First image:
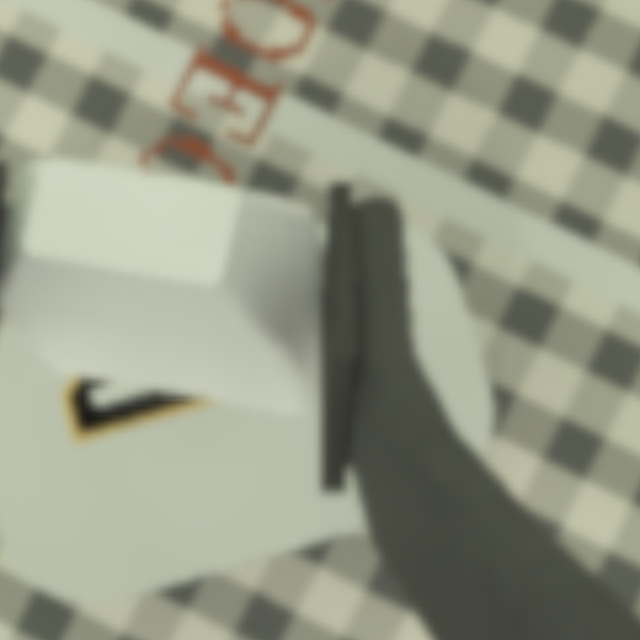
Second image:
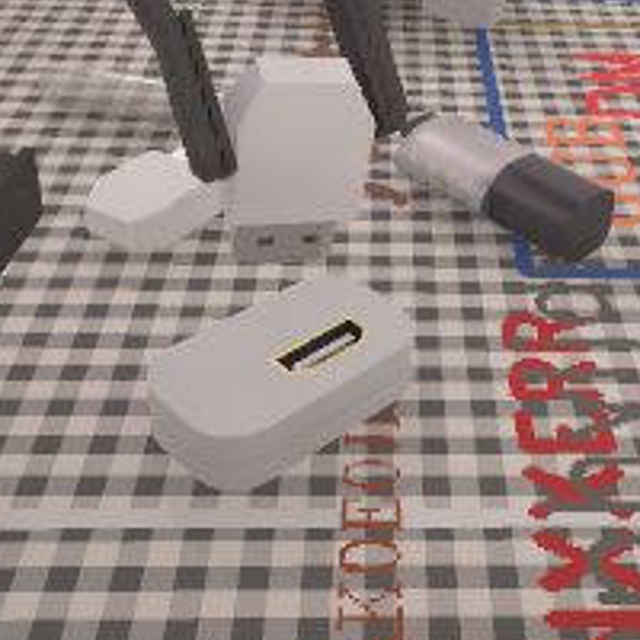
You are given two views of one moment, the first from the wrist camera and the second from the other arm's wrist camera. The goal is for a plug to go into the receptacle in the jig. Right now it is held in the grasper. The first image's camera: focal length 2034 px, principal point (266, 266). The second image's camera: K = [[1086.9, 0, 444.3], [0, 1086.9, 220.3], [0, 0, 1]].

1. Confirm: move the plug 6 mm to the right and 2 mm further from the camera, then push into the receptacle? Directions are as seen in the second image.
No. Tilt the plug's rear end 7° to the left and 8° further from the camera, pivoting on its tip. Twist it 28° anticlockwise, as seen from its rear end. Then make that move, and slide it straight in.
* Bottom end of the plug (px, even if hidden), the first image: (214, 364)
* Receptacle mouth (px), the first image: (159, 377)
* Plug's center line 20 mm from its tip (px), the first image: (163, 277)
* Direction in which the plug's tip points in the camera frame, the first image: [0.13, 0.31, 0.94]
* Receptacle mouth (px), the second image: (324, 347)
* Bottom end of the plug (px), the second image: (281, 252)
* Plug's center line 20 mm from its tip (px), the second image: (297, 137)
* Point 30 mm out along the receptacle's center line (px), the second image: (321, 175)
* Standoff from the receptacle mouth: 19 mm
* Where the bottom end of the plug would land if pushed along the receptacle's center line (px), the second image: (285, 355)
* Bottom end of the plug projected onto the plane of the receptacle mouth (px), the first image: (235, 385)
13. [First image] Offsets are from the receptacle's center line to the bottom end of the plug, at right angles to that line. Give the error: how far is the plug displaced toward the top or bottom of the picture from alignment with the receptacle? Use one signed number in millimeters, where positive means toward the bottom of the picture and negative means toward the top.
+1 mm
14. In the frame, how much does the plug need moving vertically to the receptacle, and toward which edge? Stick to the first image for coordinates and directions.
1 mm, toward the top edge
